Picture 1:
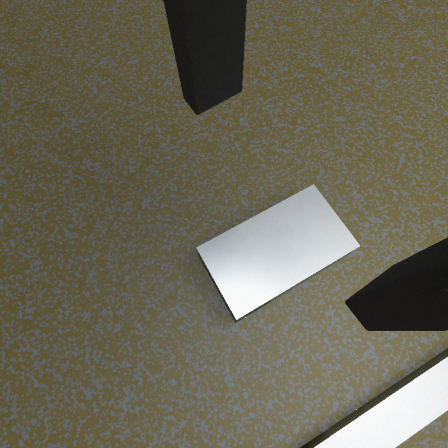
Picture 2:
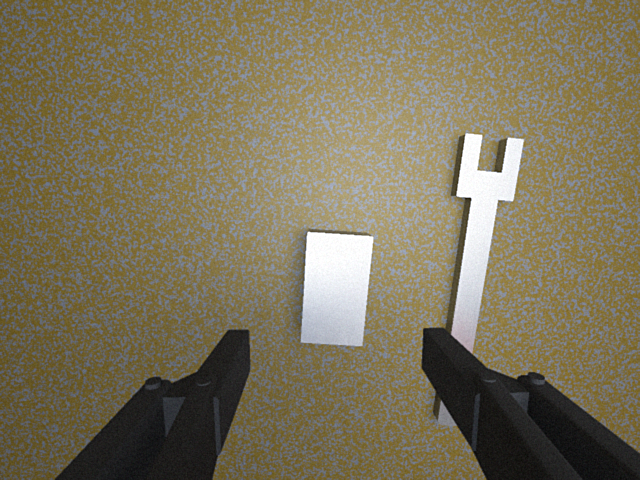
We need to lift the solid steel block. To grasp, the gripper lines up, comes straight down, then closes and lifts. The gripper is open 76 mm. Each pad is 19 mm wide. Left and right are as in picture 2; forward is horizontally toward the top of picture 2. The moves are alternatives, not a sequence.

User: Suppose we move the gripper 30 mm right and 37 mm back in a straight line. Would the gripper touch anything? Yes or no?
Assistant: No

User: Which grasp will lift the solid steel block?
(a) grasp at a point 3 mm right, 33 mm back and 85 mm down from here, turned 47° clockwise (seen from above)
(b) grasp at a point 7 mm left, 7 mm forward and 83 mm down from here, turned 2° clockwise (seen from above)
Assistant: (b)

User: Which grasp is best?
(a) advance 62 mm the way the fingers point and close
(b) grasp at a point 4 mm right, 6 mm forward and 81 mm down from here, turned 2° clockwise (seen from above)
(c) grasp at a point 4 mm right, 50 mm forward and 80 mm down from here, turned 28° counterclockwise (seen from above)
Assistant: (b)
